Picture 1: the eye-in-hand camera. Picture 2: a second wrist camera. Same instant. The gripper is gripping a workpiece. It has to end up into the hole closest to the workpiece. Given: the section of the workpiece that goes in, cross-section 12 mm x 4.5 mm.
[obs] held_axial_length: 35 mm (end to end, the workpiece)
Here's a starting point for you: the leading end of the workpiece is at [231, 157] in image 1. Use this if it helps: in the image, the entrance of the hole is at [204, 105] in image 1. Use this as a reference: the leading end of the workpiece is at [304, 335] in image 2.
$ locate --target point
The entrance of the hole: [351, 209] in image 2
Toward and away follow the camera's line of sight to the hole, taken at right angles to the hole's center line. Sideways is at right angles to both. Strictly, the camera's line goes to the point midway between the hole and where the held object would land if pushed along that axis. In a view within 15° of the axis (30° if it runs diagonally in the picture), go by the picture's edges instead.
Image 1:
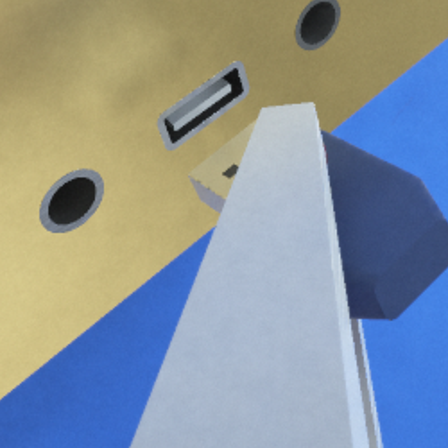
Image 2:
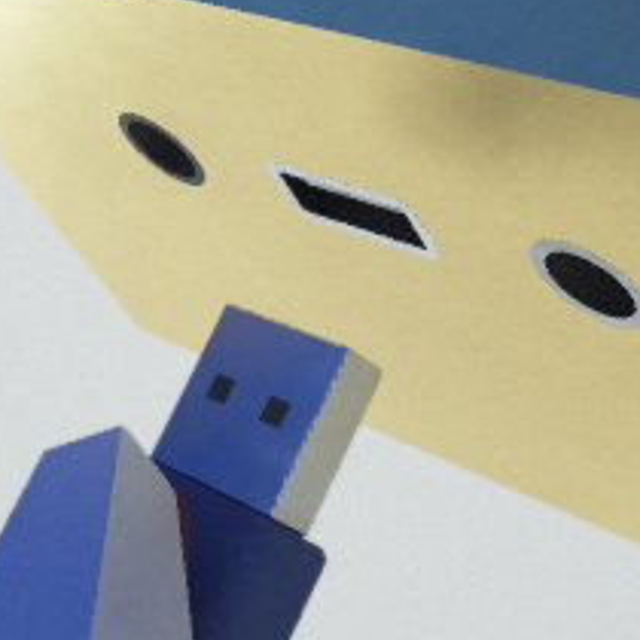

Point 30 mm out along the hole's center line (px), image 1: [356, 223]
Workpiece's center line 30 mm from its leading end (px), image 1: [383, 248]
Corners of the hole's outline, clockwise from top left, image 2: [276, 169], [403, 208], [429, 250], [303, 210]
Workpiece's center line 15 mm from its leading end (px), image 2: [204, 540]
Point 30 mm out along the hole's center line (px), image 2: [96, 558]
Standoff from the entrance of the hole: 10.3 mm
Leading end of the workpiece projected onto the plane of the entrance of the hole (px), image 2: [386, 220]
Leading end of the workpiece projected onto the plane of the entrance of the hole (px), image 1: [184, 119]

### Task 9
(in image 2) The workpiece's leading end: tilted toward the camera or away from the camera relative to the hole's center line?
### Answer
Toward

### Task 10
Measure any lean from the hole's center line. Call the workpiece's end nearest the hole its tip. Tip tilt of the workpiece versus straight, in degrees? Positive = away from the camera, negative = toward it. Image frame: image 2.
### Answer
-10°

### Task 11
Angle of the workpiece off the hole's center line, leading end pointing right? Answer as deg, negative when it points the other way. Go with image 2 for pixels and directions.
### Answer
-10

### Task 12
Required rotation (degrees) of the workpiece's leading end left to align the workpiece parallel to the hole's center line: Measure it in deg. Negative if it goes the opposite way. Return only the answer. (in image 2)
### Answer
-10

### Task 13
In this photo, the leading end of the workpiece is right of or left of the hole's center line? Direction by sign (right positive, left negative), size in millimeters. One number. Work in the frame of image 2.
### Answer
2.5

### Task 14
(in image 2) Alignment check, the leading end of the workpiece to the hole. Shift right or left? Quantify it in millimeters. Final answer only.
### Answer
Left, 2.5 mm

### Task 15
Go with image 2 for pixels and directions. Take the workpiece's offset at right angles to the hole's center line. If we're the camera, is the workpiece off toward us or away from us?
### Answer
toward us
